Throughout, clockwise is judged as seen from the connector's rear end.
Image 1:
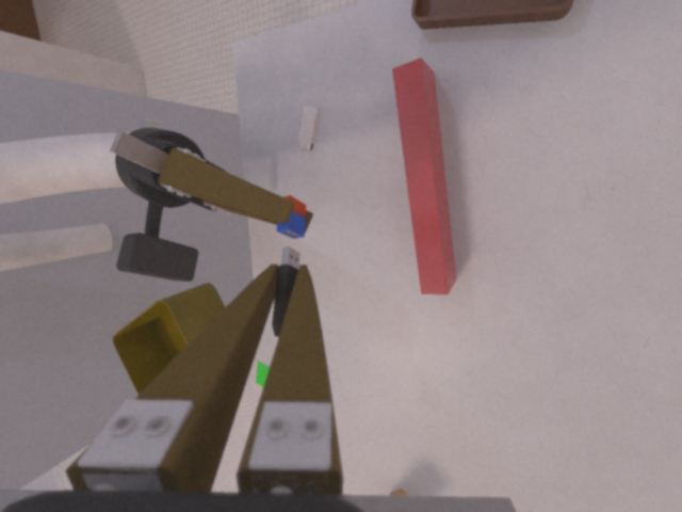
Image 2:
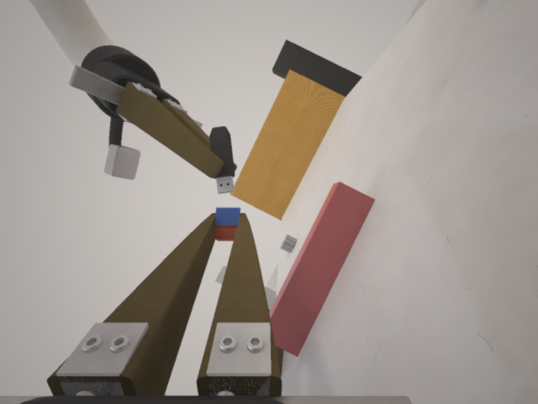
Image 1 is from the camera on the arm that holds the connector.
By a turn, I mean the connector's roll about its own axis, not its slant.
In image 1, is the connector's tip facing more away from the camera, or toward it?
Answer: Away
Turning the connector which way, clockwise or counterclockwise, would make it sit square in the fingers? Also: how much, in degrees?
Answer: Clockwise, 30 degrees
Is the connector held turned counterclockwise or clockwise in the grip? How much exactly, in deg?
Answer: Counterclockwise, 30 degrees
